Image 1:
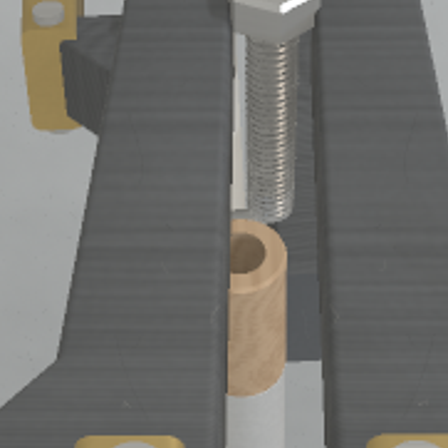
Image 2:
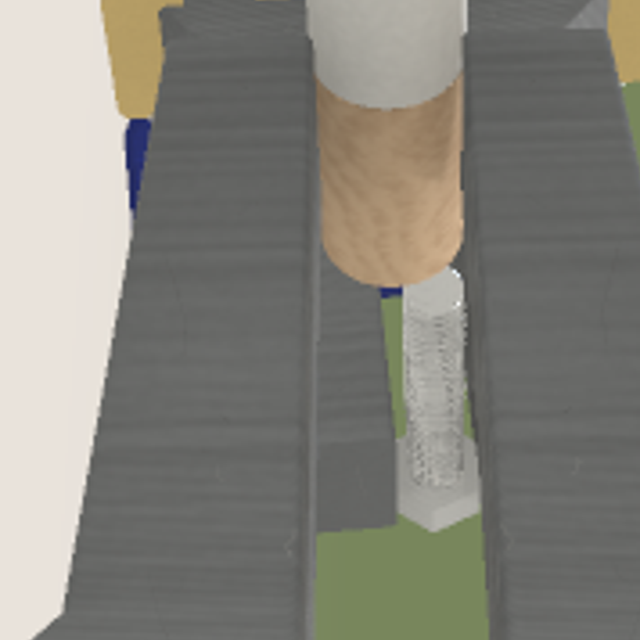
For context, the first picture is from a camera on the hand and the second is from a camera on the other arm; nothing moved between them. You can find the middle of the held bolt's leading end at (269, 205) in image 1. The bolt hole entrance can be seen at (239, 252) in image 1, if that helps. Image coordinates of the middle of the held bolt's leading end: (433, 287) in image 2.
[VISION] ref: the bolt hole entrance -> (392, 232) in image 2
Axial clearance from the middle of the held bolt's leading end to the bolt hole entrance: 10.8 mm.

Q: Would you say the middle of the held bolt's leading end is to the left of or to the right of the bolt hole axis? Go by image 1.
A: right
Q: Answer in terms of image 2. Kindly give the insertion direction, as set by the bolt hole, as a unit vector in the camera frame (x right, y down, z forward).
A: [-0.01, -0.68, -0.73]
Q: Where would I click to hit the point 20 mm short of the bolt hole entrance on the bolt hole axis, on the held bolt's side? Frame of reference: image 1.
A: (237, 122)
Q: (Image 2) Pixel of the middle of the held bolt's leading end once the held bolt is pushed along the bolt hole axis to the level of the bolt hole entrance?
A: (433, 200)
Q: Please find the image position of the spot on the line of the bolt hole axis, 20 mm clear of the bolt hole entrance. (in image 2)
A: (395, 386)
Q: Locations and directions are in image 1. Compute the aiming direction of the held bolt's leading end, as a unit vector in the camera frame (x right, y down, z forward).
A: [-0.01, 0.77, 0.63]
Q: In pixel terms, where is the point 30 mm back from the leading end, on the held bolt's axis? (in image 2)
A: (436, 489)
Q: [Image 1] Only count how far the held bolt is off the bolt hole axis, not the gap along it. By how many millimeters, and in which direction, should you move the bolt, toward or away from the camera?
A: 2.7 mm away from the camera
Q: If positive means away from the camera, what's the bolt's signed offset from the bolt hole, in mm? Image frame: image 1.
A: -2.7 mm
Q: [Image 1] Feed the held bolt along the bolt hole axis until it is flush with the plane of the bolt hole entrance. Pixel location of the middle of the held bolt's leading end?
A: (269, 272)
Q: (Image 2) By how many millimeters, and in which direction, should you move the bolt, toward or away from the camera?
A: 3.0 mm toward the camera
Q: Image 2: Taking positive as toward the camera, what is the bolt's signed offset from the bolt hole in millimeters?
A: -3.0 mm
